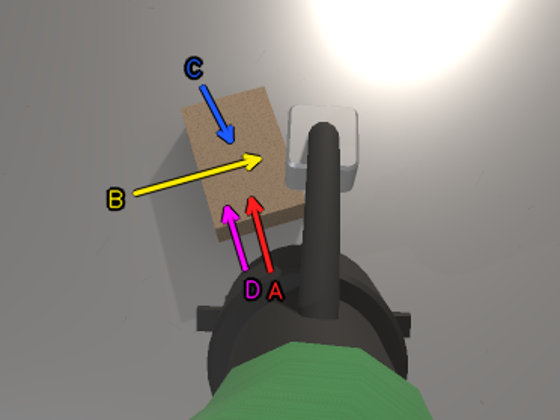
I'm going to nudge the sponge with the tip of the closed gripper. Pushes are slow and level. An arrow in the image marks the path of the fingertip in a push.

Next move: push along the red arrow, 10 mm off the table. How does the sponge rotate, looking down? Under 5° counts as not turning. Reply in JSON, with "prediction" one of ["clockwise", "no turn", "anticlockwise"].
{"prediction": "no turn"}

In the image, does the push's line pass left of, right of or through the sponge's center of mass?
Through it

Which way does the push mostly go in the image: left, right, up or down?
up

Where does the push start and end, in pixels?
From (270, 270) to (251, 199)
